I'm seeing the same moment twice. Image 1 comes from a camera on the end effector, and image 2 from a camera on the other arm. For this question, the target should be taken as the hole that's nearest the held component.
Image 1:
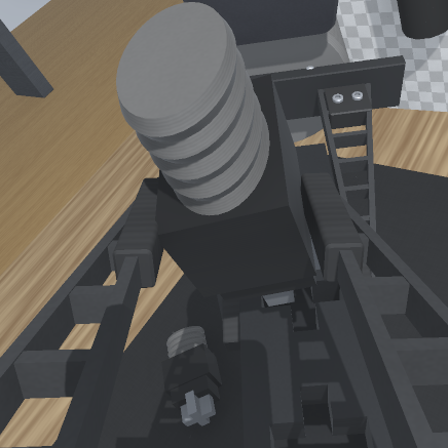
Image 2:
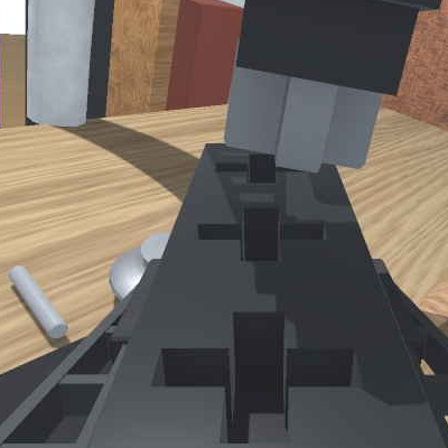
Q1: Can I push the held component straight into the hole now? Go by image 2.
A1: No. Swing the held component's back end 10 degrees left and 4 degrees closer to the camera, pivoting on its tip. Shift the held component 5 mm left. Then slide it straight in.

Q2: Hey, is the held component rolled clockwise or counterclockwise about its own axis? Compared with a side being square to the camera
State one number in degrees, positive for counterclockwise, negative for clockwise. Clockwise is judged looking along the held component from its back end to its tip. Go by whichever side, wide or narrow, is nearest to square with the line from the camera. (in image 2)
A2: 5

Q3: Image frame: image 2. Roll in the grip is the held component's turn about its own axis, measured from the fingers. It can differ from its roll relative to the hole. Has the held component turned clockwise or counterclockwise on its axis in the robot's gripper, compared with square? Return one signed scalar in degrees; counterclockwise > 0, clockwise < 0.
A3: 1
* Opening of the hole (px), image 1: [301, 293]
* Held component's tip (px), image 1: [278, 266]
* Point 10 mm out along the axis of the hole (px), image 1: [299, 273]
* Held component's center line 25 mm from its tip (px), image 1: [251, 214]
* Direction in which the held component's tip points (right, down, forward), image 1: [0.30, 0.60, 0.74]
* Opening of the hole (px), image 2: [260, 231]
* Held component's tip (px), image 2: [292, 153]
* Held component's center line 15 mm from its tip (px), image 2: [311, 58]
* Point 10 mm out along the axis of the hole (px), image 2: [260, 177]
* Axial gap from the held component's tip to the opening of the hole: 14 mm
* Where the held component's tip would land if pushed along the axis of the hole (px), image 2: [290, 231]
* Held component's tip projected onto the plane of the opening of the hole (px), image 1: [282, 294]
